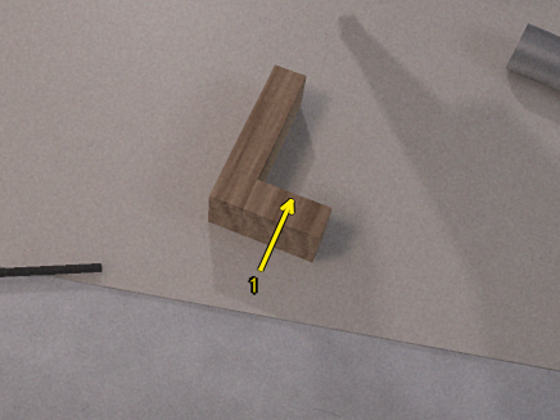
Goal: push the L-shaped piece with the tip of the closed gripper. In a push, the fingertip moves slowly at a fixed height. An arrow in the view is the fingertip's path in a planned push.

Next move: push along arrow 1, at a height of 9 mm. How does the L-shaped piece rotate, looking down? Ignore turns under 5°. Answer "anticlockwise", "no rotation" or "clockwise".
anticlockwise
